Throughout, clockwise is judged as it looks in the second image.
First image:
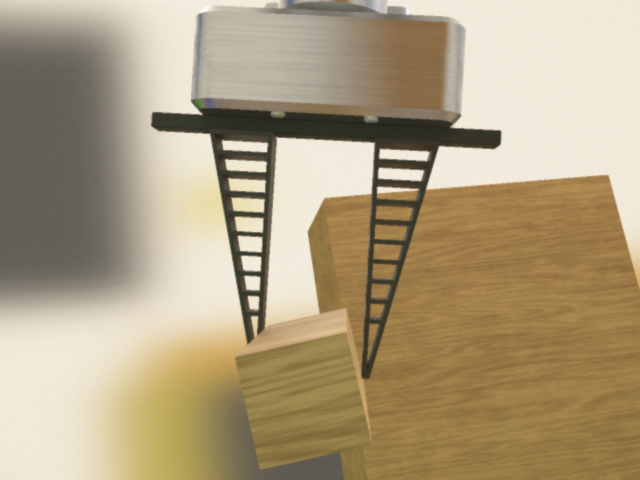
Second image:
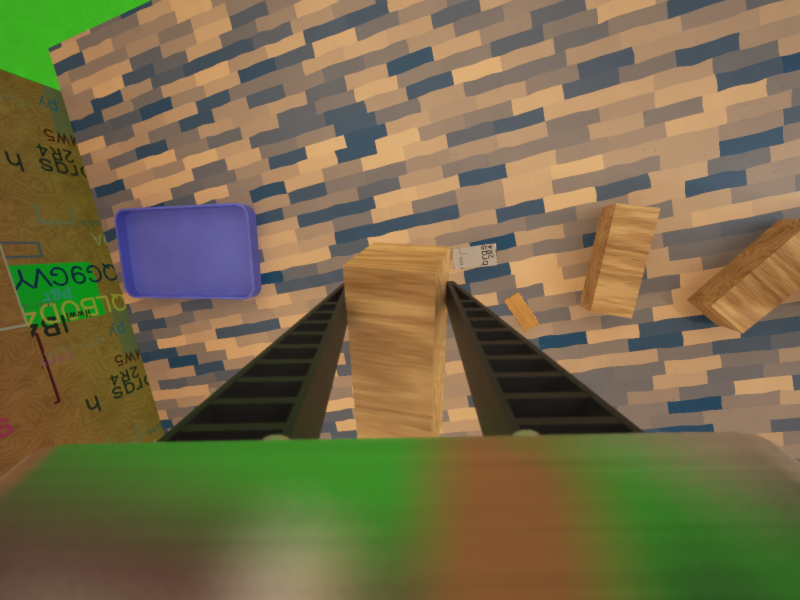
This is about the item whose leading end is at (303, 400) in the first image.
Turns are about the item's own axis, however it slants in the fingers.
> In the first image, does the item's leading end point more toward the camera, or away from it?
Toward
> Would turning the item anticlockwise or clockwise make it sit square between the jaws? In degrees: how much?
Anticlockwise, 16°
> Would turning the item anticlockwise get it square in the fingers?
Yes
